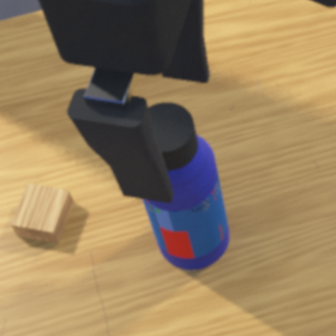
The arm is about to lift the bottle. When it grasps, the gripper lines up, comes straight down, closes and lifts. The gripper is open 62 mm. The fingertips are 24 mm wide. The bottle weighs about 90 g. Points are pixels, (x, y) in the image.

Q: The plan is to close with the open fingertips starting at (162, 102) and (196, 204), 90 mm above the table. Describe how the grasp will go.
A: It's held firmly, and lifts cleanly.
